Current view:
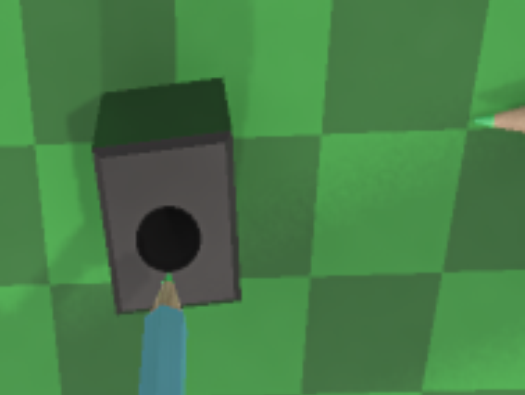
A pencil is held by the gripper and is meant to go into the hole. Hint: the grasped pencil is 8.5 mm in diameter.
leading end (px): (168, 275)
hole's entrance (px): (168, 239)
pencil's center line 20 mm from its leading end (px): (165, 333)
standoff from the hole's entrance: 20.1 mm
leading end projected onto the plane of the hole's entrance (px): (168, 237)
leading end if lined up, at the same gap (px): (168, 277)

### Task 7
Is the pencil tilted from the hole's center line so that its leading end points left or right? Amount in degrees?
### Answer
2° right

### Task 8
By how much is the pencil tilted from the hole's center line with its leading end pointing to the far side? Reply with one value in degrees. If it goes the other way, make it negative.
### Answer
-8
